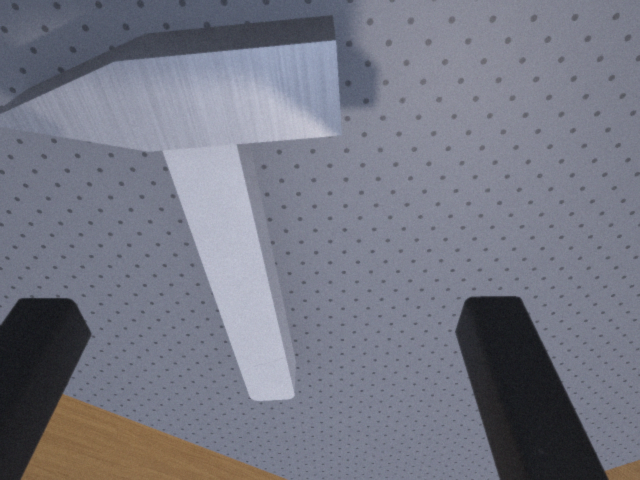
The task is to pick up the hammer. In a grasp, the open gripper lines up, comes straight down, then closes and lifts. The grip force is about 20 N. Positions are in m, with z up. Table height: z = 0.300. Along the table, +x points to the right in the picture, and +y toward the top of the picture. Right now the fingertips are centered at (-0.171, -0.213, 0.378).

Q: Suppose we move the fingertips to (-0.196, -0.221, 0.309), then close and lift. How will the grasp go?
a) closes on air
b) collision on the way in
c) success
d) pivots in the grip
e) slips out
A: c

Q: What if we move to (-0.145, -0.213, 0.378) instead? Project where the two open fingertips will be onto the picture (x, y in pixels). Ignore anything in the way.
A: (203, 316) and (576, 315)

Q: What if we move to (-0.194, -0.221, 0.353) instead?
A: (47, 267) and (346, 266)

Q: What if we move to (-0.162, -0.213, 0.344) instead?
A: (165, 221) and (459, 220)
